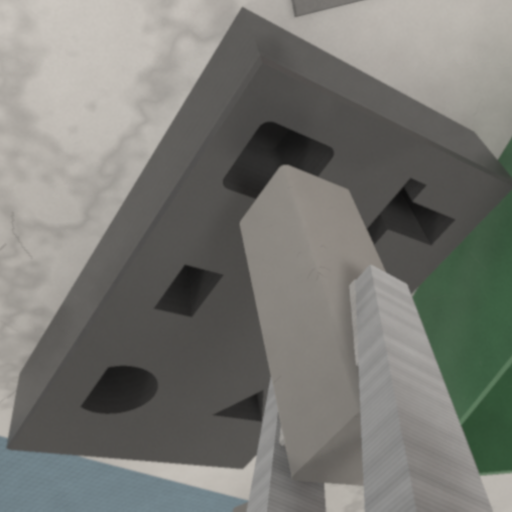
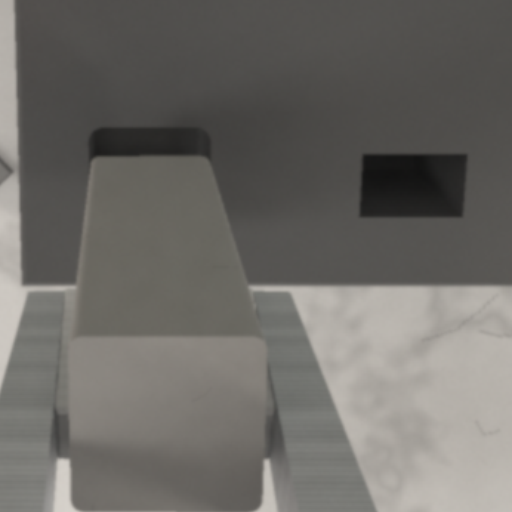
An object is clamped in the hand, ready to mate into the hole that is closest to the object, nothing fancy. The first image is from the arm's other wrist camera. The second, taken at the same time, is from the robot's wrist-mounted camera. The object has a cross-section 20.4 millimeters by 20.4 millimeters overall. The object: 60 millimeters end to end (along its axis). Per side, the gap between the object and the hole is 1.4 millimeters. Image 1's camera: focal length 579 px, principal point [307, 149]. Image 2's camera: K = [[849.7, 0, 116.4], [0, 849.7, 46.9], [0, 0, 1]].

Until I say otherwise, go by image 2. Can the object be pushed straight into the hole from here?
Yes. It's lined up and straight, so slide it straight in.
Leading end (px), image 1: [295, 208]
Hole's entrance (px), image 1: [278, 167]
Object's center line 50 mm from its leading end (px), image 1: [356, 397]
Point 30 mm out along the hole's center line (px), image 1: [304, 249]
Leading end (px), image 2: [150, 213]
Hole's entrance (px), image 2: [149, 185]
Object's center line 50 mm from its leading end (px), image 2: [163, 375]
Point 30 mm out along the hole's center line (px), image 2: [154, 251]
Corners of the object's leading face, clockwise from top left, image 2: [90, 156], [210, 156], [208, 268], [92, 268]
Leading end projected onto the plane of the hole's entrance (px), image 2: [147, 181]
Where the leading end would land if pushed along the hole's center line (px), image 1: [281, 168]
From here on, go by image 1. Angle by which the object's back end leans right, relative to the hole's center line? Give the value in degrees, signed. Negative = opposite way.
0
